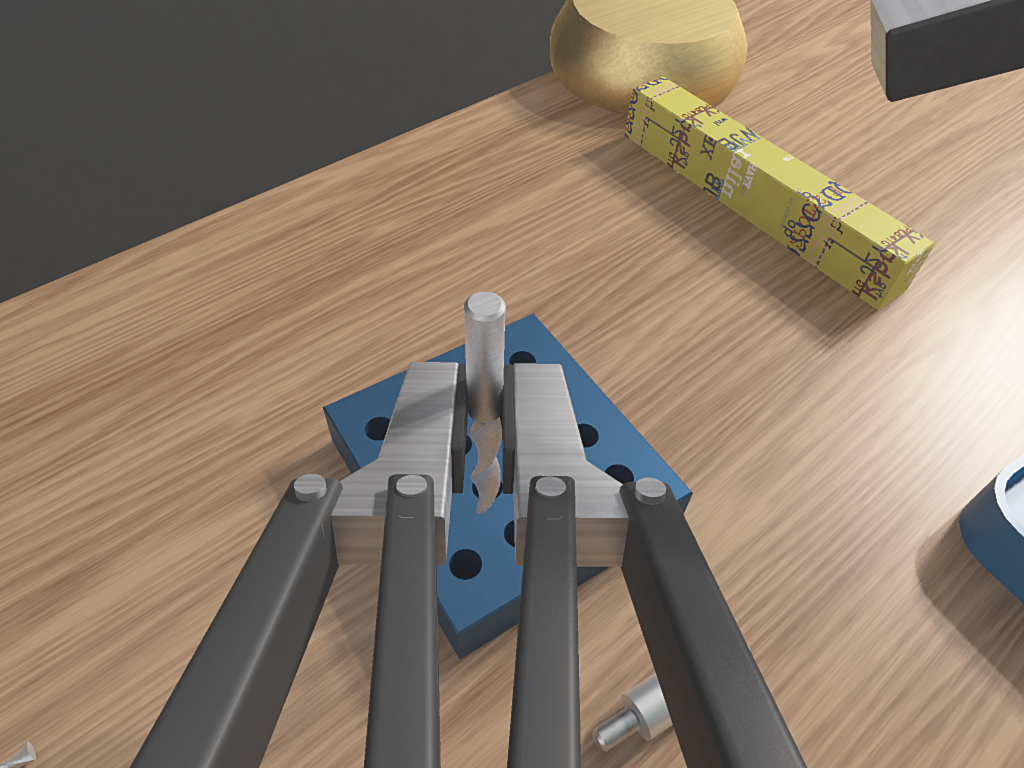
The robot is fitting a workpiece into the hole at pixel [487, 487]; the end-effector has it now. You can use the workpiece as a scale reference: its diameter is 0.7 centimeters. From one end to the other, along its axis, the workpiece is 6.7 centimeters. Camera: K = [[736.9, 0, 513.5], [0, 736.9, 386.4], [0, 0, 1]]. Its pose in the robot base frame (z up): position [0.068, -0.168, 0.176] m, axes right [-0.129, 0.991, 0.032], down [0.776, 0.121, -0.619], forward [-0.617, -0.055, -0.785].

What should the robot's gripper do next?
Shift the workpiece 14 mm to the far side. Then guide it straight in.
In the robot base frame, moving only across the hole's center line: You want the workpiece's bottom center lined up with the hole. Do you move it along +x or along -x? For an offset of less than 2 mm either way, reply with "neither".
-x
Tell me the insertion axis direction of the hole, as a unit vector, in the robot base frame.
[0.00, 0.00, -1.00]
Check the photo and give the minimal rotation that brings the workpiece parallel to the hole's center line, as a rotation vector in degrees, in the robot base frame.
[0, 0, 0]
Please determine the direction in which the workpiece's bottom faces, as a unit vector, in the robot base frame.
[0.00, 0.00, -1.00]
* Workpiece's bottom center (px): (485, 502)
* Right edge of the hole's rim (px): (502, 487)
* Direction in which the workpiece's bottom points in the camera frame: [-0.03, 0.62, 0.78]
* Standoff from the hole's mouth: 17 mm
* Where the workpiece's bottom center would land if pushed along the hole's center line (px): (485, 535)
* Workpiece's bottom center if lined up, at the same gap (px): (487, 452)
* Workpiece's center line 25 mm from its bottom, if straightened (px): (485, 444)
